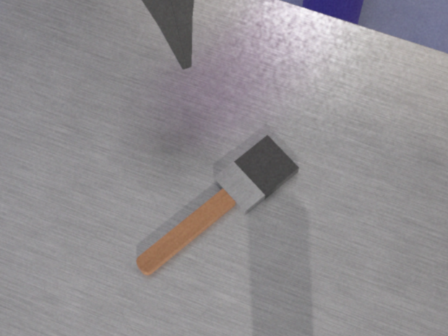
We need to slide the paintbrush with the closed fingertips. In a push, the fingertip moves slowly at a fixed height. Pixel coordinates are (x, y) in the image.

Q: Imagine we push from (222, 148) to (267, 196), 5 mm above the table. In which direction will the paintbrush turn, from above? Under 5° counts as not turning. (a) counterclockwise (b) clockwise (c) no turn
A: b
